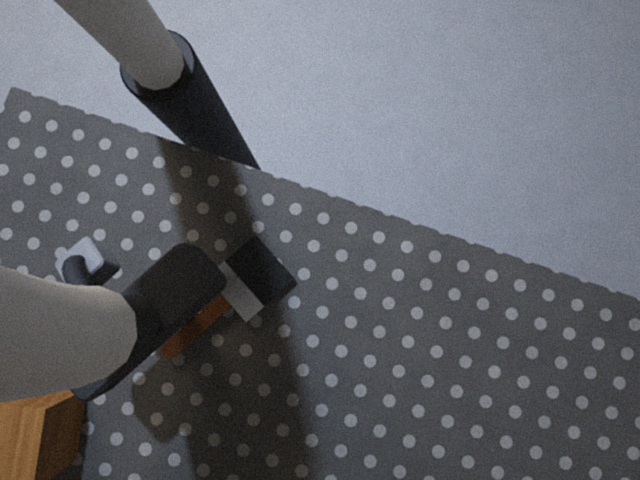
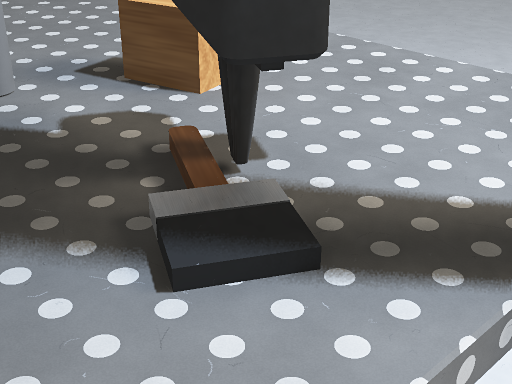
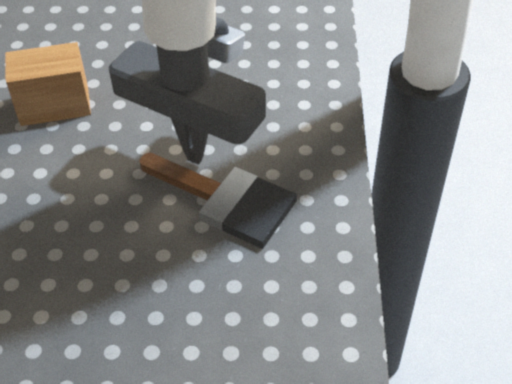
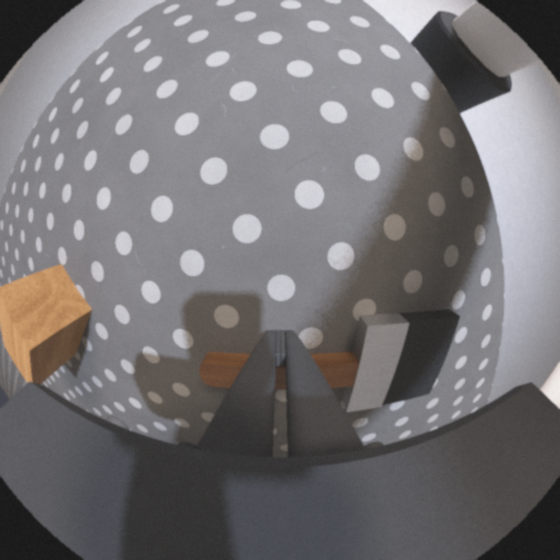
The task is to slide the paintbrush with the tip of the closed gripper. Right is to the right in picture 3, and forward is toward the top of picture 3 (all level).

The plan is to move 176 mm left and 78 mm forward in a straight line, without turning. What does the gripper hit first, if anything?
The block
